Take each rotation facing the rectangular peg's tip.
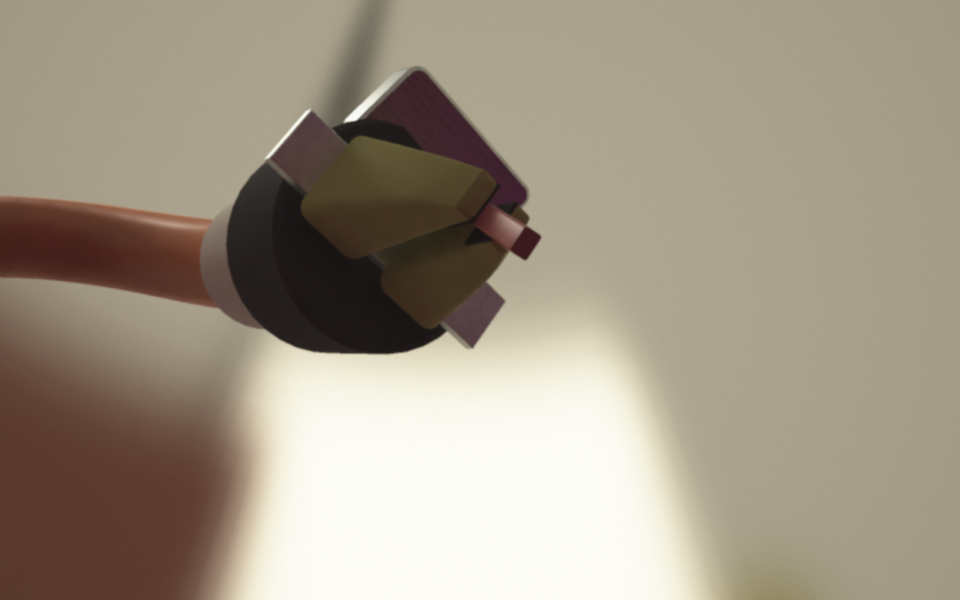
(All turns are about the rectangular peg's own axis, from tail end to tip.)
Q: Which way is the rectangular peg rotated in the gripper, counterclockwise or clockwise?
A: counterclockwise
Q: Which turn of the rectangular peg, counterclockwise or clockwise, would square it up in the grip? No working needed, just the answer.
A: clockwise
